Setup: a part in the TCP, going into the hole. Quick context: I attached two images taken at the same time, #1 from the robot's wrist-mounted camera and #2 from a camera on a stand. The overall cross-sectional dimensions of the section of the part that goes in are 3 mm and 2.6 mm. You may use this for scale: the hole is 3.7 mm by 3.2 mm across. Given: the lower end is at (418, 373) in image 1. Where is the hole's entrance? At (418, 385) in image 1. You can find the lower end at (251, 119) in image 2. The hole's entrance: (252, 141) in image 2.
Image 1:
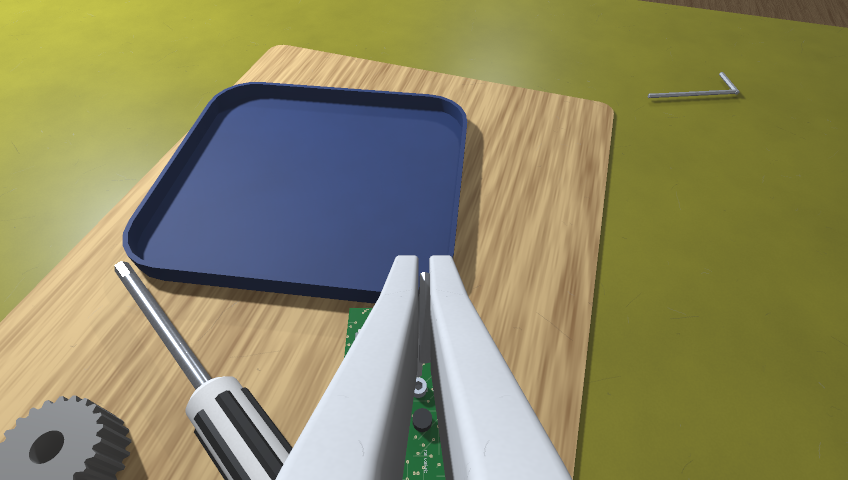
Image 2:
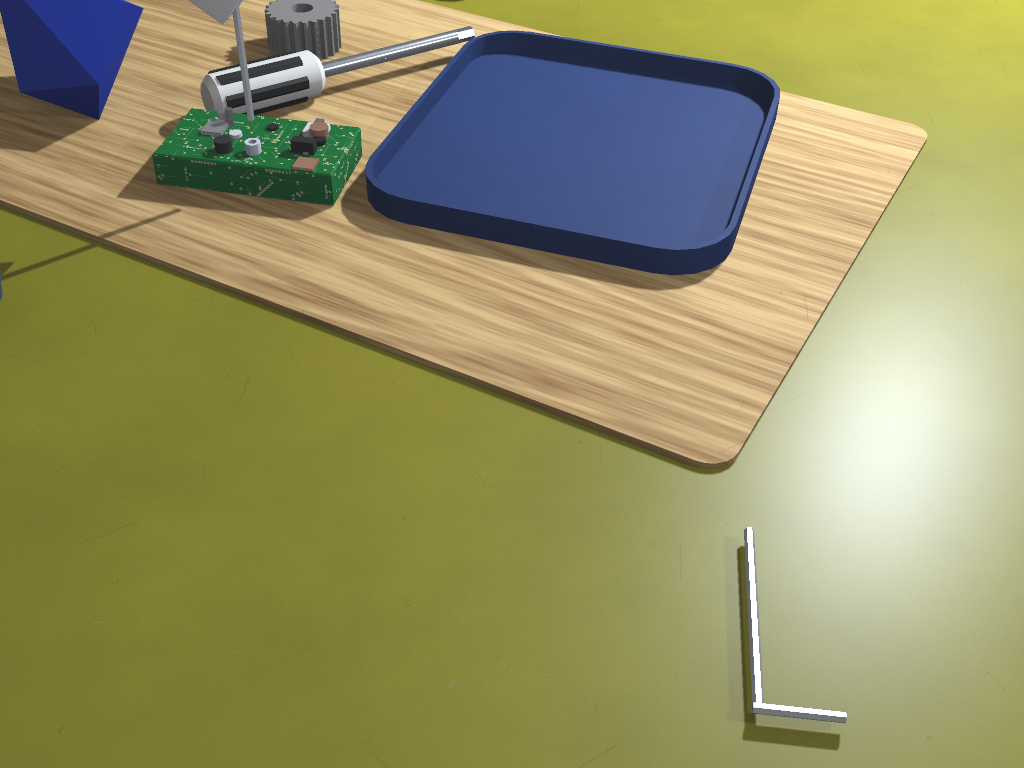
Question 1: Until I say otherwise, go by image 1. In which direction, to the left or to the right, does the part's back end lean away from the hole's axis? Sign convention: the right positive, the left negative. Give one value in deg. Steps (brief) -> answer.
Lower end at (418, 373)
50 mm back along its center line: (423, 305)
If it were straight, that would be at (416, 305)
The difference has a component of 6.6 px to the right
At about 3.57 px/mm, that's 6.6 / 3.57 = 1.8 mm
Its back end leans asin(1.8 / 50) = 2° that way, so its lower end points to the left
Final answer: 2
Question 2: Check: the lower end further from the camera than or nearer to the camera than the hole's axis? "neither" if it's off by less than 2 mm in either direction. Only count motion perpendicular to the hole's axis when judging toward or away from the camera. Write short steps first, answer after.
Image 1: lower end at (418, 373), hole at (418, 385)
Image 2: lower end at (251, 119), hole at (252, 141)
Let g be the gap along the axis, d the offset away from image 1's camera, and s the offset to the right in image 1
s ≈ 0.1 mm
In image 1 it looks 4.1 mm out along the axis: 0.35 g + 0.94 d = 4.1
In image 2 it looks 8.7 mm out along the axis: 0.88 g - 0.18 d - 0.44 s = 8.7
Solving: g = 10.1 mm, d = 0.6 mm
Final answer: neither
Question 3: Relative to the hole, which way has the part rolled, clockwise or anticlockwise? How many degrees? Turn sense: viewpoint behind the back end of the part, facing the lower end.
Can't tell exactly from this view: somewhere between 10° clockwise and 20° anticlockwise. I'd look again from closer, or from another side.
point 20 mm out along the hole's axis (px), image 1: (417, 364)
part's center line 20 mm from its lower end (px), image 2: (244, 74)
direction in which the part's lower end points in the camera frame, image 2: [-0.01, 0.75, 0.67]
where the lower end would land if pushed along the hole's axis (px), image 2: (253, 141)
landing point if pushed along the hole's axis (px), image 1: (418, 383)
